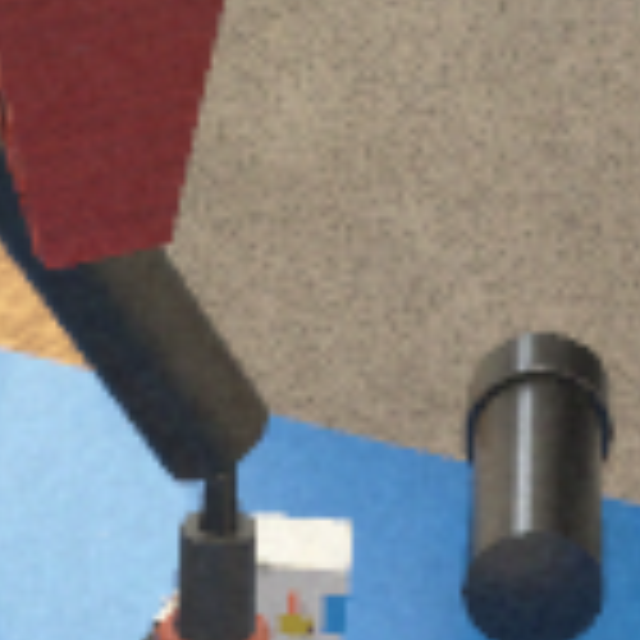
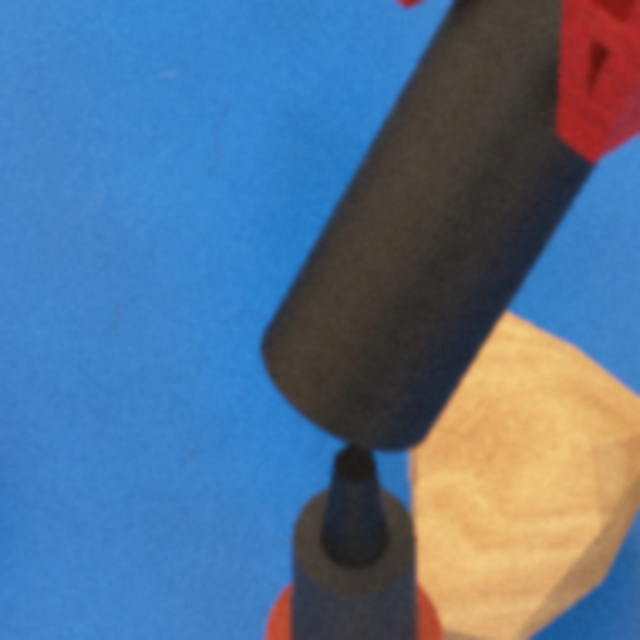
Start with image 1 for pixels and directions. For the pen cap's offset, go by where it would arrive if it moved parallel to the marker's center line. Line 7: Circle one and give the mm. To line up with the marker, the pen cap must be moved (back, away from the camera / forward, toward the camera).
Back, away from the camera, 4.6 mm

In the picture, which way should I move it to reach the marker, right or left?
right

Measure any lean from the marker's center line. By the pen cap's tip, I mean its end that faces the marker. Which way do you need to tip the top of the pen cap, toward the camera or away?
away

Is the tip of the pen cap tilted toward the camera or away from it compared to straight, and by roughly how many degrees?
Away from the camera, 10.4°

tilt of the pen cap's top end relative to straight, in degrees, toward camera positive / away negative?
+10.4°

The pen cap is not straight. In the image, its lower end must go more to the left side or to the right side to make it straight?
left

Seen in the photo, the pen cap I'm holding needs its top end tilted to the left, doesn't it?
No
